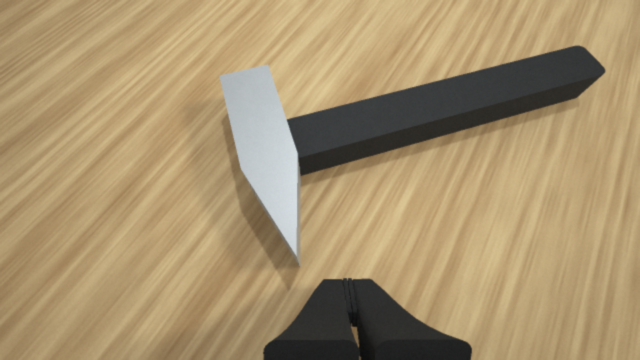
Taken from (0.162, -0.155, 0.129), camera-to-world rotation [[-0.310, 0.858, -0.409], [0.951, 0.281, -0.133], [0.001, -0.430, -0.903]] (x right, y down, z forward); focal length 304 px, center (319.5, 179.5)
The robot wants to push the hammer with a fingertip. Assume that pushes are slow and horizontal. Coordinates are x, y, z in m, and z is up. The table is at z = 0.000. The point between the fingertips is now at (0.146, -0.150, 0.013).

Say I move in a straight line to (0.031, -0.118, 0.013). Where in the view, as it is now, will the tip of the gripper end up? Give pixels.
(469, 76)

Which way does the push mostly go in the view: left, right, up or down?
up

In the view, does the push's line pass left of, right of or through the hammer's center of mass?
Right of it

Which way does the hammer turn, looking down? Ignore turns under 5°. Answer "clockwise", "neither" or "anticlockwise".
anticlockwise

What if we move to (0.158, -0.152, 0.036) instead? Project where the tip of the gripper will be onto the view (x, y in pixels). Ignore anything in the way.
(333, 311)

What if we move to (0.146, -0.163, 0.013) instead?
(312, 273)

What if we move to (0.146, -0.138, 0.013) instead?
(379, 295)

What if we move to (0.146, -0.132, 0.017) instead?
(397, 300)
